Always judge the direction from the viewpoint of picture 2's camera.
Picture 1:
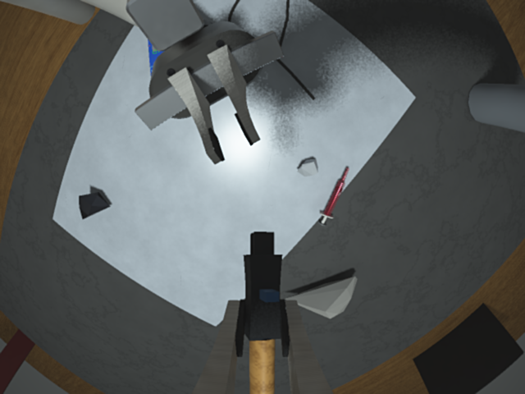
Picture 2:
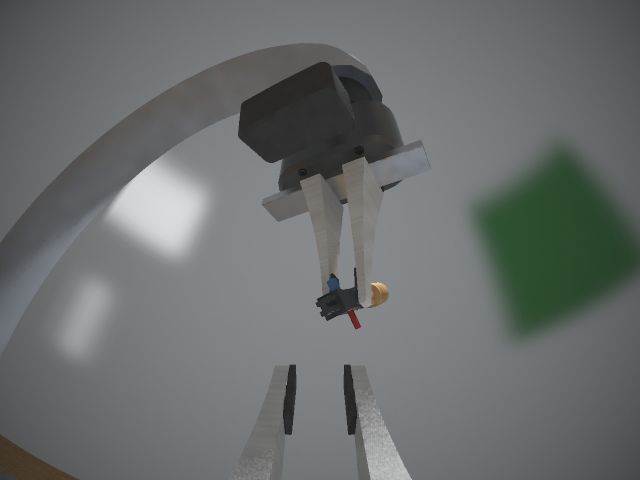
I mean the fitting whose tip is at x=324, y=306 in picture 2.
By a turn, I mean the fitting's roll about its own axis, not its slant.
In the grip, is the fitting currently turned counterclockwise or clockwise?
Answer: counterclockwise
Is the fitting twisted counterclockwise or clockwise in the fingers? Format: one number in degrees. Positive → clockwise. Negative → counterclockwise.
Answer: -14.4
